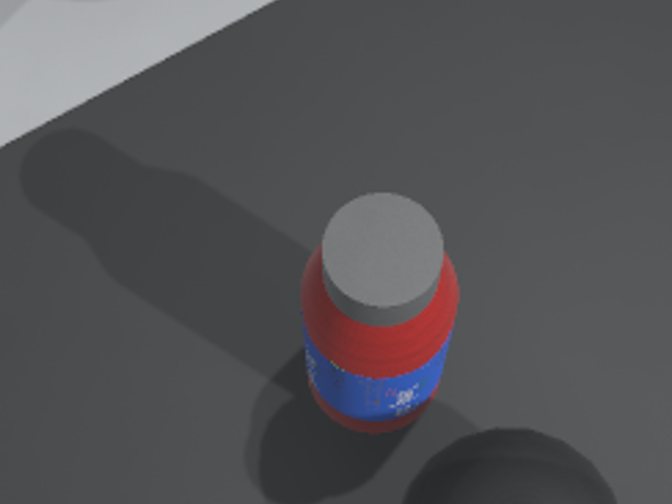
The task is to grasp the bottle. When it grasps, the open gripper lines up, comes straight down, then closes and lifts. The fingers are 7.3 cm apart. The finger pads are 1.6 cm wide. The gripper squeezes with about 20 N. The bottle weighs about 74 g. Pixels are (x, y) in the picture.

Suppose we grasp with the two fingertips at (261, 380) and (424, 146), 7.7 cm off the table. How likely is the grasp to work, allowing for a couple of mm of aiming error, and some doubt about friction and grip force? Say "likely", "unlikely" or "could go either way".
could go either way
